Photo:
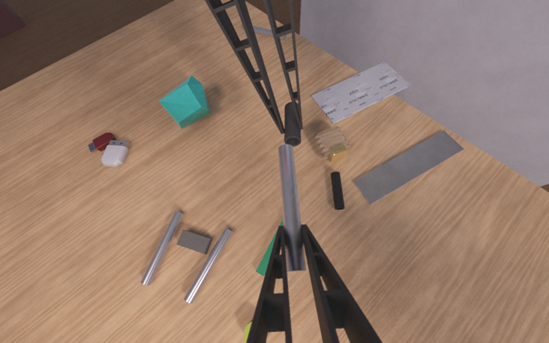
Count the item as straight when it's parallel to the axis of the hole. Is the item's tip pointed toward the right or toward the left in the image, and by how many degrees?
Toward the left, 5°
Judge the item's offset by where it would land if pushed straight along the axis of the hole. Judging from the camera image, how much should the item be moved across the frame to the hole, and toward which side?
5.7 mm toward the right
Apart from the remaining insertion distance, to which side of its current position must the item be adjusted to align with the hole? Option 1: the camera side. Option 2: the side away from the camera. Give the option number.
2
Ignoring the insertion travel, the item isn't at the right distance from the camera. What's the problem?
It's too close to the camera.
